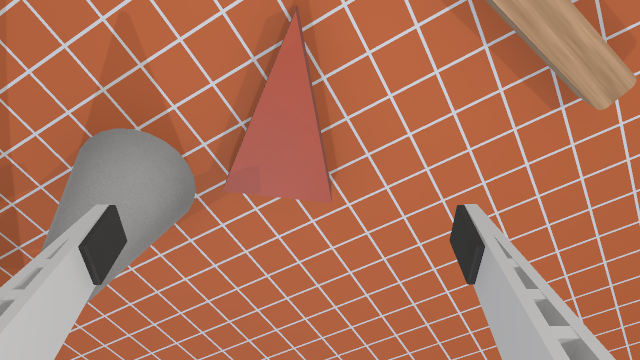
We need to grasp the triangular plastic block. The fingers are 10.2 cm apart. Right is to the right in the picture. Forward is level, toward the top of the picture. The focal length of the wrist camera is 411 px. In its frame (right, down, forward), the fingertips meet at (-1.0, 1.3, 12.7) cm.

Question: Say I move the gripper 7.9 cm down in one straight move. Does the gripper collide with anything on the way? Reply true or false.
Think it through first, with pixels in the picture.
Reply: Path of the gripper's tip: (287, 222) to (298, 118)
Height above the table: 10.5 cm to 2.6 cm
Nothing is in the way.
Answer: false

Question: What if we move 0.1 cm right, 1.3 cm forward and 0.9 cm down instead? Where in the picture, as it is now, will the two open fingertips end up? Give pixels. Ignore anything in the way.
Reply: (127, 172) and (457, 171)

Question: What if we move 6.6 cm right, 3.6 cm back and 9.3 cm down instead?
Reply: (329, 170) and (515, 170)

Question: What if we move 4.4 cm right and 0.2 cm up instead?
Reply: (264, 226) and (598, 225)

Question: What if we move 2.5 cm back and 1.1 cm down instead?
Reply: (151, 258) and (432, 258)

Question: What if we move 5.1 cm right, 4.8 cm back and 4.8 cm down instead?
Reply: (297, 241) and (514, 241)

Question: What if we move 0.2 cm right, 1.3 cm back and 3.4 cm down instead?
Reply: (171, 195) and (429, 195)
